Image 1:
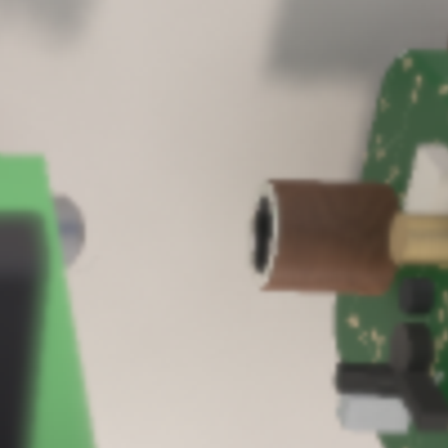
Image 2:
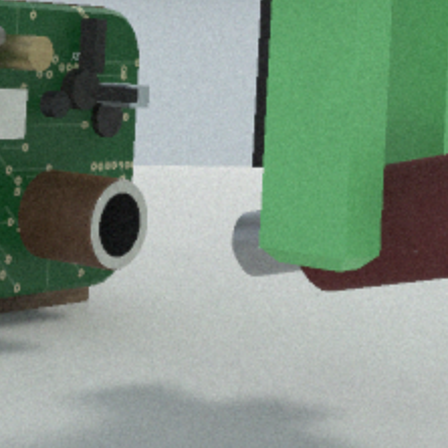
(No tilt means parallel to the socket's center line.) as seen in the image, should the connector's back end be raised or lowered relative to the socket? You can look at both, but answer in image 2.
it should be lowered.

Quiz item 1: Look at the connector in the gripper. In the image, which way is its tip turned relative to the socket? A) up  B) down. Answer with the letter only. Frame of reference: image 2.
B

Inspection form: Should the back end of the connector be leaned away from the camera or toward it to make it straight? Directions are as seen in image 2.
The back end should be leaned 3.8° away from the camera.

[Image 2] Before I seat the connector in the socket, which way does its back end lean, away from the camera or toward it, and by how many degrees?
Toward the camera, by 3.8 degrees.

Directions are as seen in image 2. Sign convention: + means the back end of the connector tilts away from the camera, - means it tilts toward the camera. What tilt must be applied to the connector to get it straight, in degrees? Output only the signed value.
+3.8
